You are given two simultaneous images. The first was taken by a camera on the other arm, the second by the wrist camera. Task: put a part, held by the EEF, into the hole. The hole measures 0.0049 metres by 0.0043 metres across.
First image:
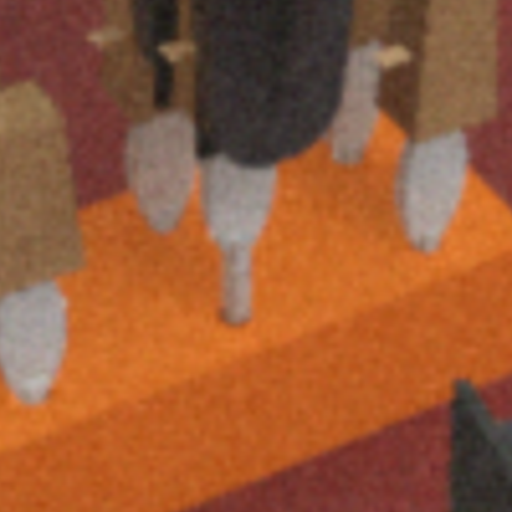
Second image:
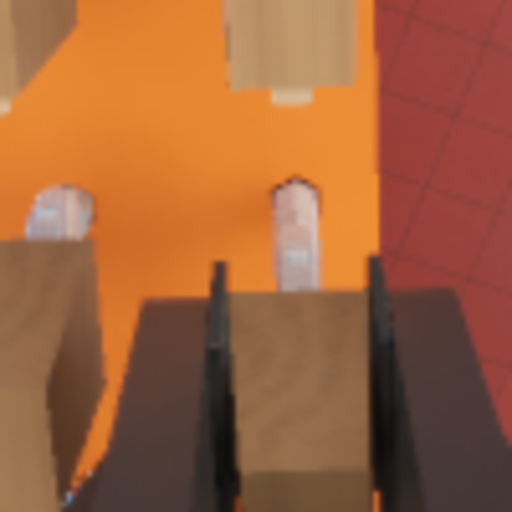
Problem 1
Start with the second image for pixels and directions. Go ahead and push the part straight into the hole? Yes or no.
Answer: Yes. It's lined up and straight, so push it straight in.
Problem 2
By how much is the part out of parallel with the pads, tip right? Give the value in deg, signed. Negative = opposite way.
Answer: 0
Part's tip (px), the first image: [236, 312]
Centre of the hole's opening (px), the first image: [235, 313]
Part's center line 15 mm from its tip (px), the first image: [236, 229]
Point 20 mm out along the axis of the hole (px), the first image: [236, 201]
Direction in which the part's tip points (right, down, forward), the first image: [0.02, 0.76, 0.65]
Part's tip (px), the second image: [295, 201]
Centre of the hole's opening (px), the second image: [295, 202]
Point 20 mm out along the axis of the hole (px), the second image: [299, 289]
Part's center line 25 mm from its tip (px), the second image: [299, 314]
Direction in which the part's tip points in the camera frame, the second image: [-0.09, -0.27, 0.96]
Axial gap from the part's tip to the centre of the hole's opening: 0.02 cm
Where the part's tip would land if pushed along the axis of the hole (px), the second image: [295, 201]
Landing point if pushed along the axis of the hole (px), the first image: [236, 313]
